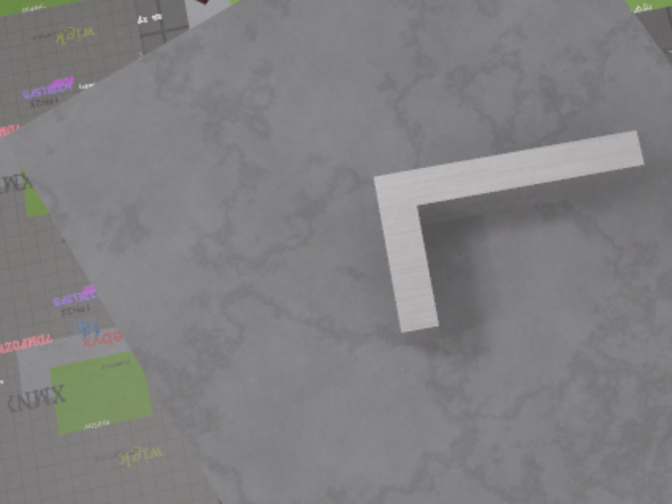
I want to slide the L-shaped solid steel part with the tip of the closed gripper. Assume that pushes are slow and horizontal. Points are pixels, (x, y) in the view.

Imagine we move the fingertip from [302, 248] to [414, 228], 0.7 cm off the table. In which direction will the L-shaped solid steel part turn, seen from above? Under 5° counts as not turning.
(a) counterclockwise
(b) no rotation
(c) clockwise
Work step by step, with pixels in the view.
In the view, it goes mostly right.
The center of mass is at [477, 211]. Projected to the push's height, it's at [478, 217].
The push's line passes through the center of mass.
Pushing right, through the center of mass, slides it with almost no turn.
Answer: b
